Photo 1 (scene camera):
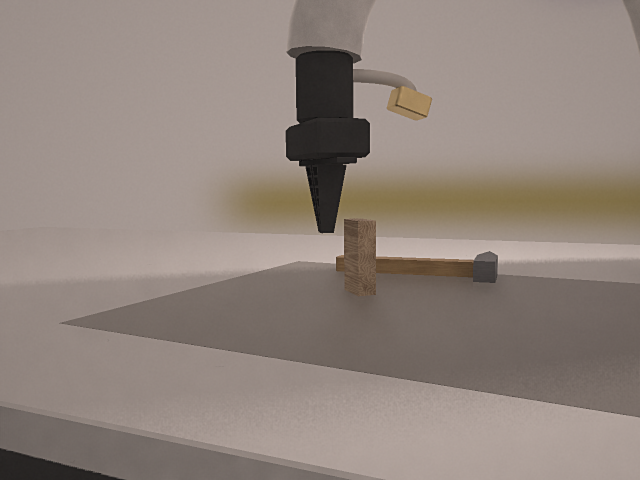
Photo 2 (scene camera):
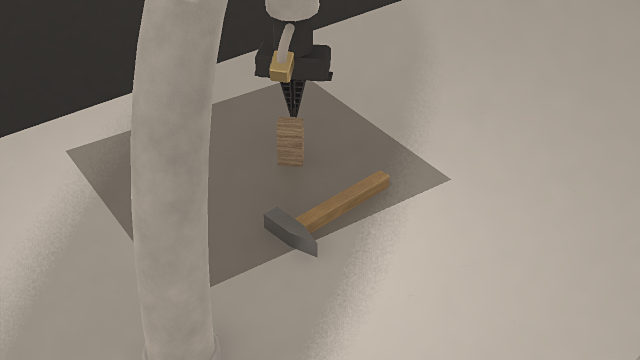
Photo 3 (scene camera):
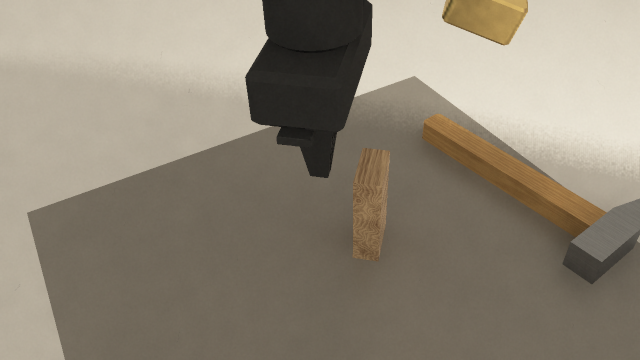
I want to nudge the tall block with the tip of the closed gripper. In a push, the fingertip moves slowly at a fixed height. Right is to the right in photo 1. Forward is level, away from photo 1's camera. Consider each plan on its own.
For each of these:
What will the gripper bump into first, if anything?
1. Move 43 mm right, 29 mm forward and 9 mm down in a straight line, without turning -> The tall block
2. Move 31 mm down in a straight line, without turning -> Nothing
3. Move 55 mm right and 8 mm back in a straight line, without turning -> The tall block
